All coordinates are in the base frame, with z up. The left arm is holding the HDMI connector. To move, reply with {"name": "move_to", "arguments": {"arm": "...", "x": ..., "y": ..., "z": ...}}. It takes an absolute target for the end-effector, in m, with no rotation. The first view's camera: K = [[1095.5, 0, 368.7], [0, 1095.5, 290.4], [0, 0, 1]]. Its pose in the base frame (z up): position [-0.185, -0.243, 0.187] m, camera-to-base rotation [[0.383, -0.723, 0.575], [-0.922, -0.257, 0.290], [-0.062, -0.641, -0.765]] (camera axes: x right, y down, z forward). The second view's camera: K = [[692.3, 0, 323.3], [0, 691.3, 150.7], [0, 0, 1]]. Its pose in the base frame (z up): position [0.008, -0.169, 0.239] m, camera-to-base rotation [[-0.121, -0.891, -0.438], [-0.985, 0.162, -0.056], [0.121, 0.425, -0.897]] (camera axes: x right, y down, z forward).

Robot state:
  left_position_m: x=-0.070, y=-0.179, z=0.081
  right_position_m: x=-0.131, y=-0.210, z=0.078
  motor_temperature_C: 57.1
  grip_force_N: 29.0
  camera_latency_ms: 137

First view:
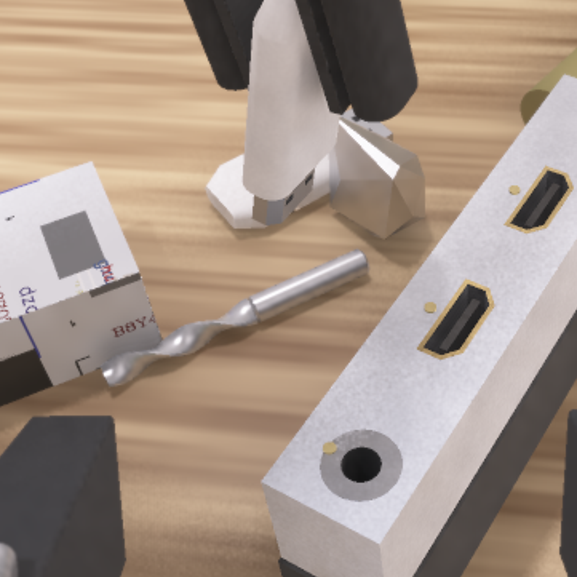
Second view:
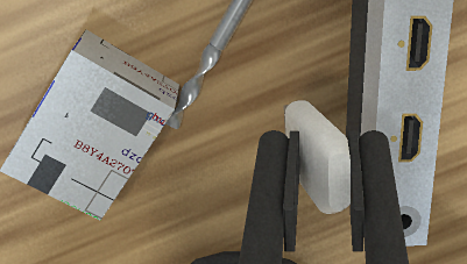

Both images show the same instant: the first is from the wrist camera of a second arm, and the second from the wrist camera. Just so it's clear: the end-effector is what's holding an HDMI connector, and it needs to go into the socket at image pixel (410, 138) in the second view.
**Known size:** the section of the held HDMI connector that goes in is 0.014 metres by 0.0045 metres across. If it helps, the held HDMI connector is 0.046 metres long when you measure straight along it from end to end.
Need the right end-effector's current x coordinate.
-0.131

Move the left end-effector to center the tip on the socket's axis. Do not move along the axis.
{"name": "move_to", "arguments": {"arm": "left", "x": -0.081, "y": -0.214, "z": 0.081}}

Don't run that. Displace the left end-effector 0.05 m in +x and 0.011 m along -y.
{"name": "move_to", "arguments": {"arm": "left", "x": -0.020, "y": -0.190, "z": 0.081}}
